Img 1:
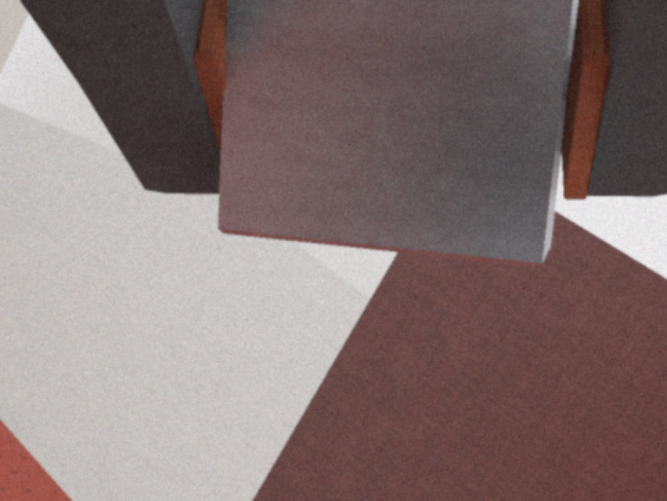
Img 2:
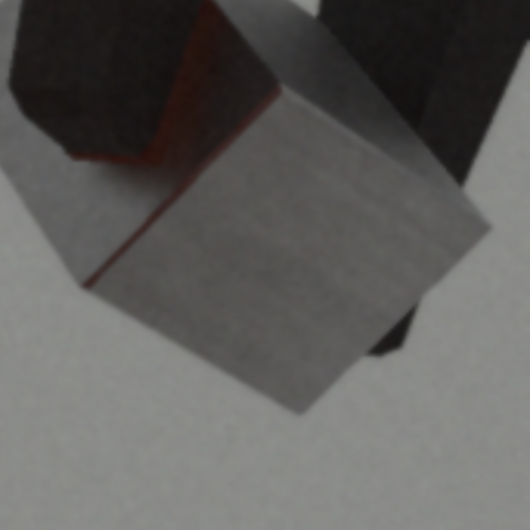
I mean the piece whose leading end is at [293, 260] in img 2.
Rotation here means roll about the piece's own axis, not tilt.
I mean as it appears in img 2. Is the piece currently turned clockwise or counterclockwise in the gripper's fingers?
counterclockwise
